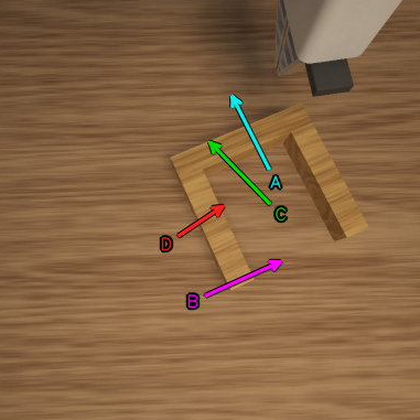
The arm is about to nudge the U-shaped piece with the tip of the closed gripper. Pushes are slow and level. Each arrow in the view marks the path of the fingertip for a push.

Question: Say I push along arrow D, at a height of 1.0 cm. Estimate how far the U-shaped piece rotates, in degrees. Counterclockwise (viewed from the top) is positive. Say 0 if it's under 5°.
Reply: 0
